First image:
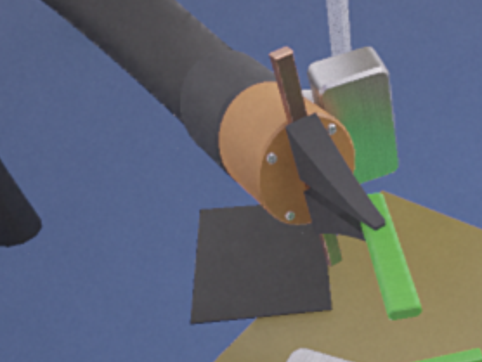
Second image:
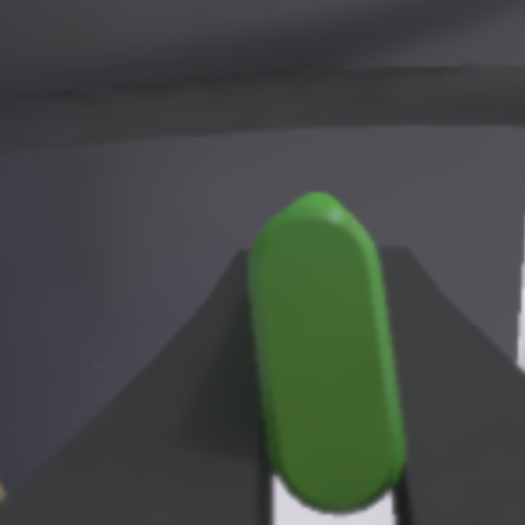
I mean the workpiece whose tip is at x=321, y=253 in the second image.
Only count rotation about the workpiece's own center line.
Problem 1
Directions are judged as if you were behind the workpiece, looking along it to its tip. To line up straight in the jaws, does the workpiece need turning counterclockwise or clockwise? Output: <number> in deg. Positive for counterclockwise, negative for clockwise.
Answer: -5

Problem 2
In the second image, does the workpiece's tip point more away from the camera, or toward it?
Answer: Away
